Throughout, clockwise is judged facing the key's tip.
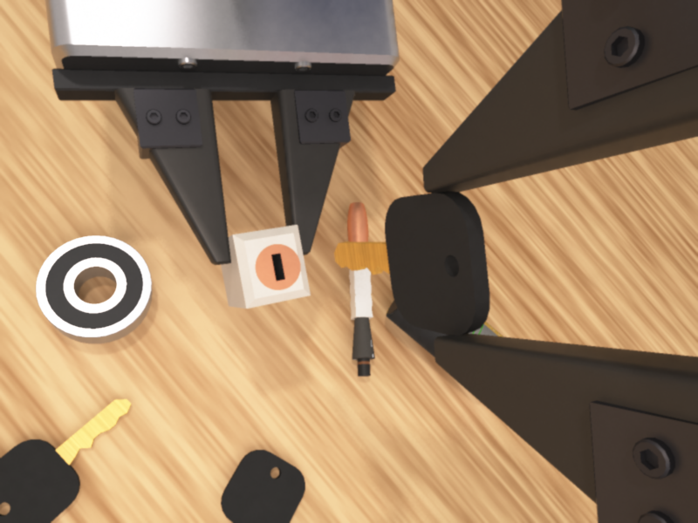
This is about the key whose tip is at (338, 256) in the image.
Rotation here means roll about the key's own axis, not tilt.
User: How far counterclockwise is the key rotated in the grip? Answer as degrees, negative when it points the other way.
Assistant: -7
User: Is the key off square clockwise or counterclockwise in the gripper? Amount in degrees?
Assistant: 7° clockwise
